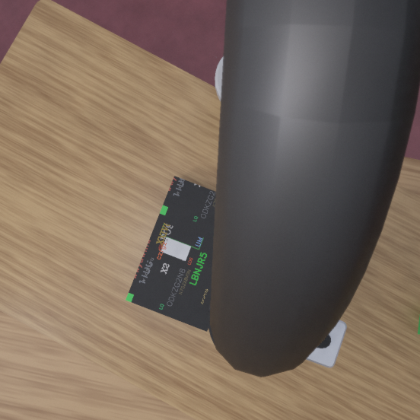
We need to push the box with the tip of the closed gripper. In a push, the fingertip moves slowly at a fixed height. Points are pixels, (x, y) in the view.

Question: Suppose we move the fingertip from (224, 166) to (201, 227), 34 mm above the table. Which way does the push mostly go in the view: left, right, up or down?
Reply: down

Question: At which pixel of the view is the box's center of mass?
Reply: (191, 252)

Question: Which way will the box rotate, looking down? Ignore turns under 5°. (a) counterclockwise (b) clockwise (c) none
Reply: c
